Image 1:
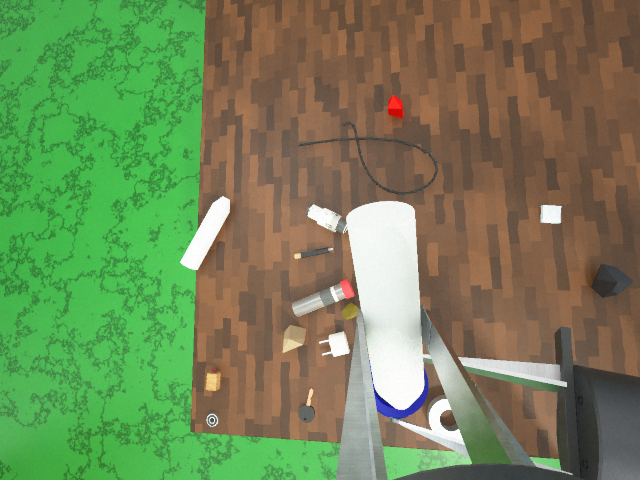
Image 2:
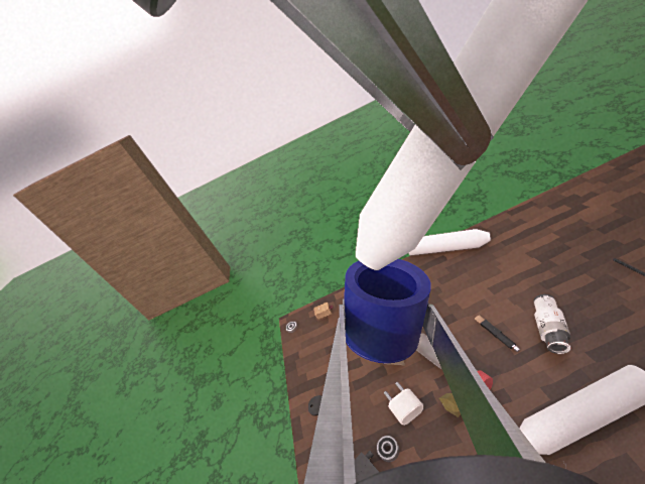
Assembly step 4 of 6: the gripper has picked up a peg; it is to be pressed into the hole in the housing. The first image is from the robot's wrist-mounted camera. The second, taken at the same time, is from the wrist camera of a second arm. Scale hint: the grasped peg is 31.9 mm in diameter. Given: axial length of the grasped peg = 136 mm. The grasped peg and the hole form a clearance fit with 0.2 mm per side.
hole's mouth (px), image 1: (395,380)
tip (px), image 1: (400,400)
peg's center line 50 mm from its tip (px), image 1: (394,346)
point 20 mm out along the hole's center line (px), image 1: (396,376)
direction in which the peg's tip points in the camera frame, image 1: [0.18, 0.87, 0.46]
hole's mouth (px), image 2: (387,278)
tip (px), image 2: (367,262)
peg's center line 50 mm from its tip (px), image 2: (423,175)
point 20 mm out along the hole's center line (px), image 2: (391,247)
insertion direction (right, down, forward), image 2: [-0.01, 0.87, 0.50]
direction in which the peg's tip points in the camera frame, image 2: [-0.50, 0.82, 0.27]
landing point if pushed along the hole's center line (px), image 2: (365,284)
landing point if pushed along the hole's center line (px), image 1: (399,401)
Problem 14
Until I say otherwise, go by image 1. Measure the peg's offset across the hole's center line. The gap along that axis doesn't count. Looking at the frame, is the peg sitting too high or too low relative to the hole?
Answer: Too low
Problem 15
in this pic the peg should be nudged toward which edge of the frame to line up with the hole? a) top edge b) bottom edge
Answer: a
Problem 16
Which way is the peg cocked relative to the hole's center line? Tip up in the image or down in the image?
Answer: down
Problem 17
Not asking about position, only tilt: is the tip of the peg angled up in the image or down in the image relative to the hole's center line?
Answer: down
